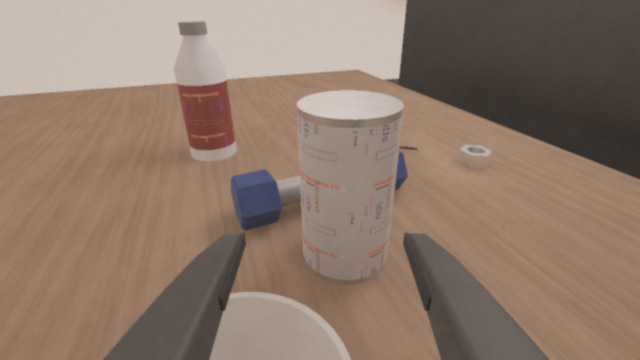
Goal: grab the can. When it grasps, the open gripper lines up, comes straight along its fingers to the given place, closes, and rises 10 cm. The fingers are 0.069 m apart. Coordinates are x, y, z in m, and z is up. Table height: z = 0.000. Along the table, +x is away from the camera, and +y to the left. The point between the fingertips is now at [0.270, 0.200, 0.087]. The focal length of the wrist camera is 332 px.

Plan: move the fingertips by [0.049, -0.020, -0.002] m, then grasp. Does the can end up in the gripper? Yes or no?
No

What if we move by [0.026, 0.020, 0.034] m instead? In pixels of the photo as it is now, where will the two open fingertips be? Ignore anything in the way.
[204, 144] and [355, 143]

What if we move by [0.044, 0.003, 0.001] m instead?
[256, 187] and [380, 186]

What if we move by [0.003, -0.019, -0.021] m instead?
[292, 269] and [437, 269]
